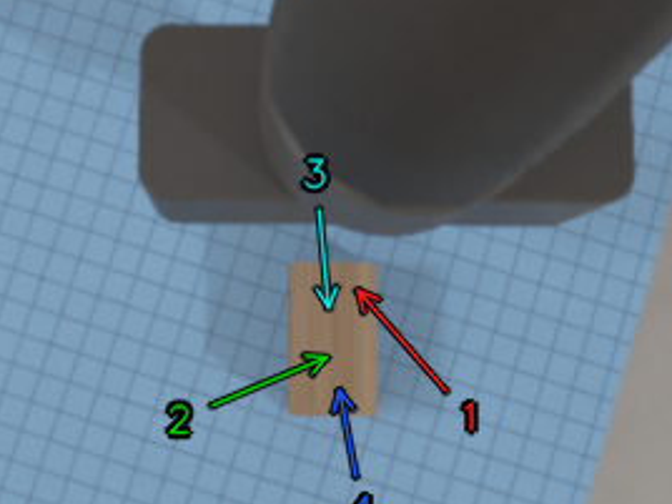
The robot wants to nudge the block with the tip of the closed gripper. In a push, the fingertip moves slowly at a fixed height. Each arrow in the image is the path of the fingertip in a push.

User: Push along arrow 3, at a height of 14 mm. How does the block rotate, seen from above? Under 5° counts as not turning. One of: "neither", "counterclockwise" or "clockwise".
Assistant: neither

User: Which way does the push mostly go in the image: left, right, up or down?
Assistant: down

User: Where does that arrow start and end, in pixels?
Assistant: From [319, 208] to [328, 307]
